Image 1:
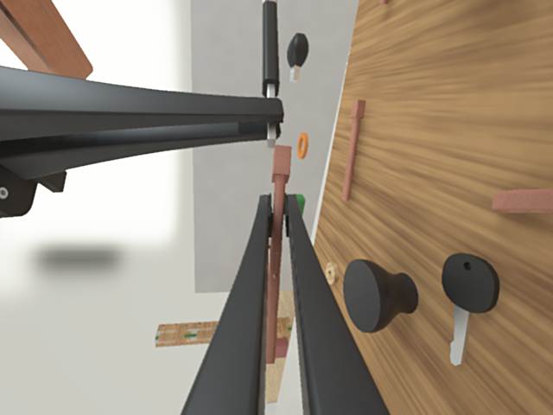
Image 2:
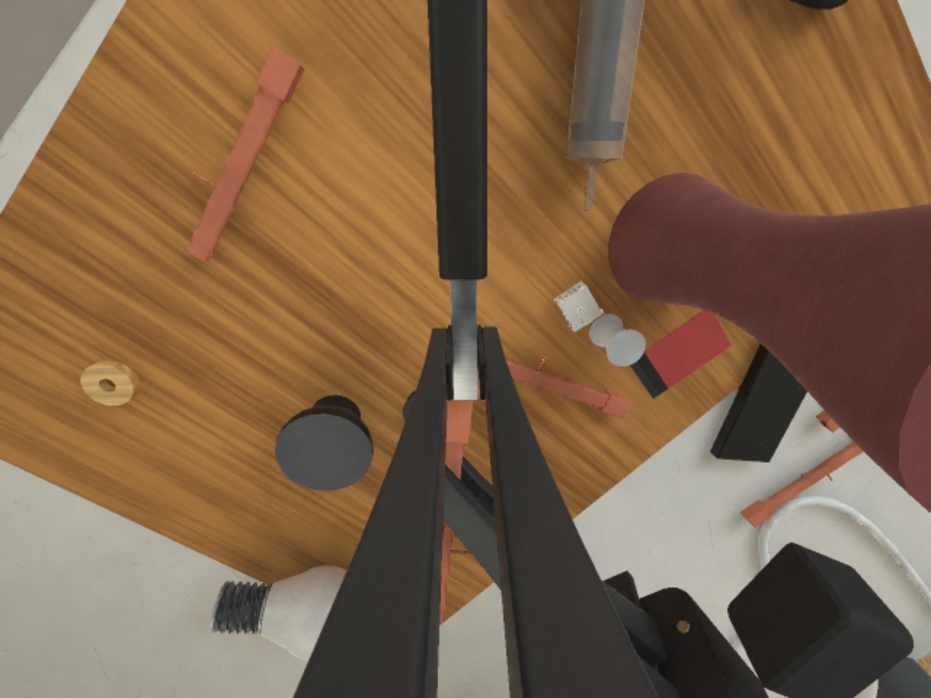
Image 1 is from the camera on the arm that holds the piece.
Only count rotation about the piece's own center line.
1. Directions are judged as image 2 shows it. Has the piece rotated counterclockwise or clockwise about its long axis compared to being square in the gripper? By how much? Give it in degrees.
4.9° counterclockwise
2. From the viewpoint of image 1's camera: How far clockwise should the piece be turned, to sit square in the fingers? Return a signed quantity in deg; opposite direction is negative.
-4.9
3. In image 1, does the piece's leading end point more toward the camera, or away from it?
Away
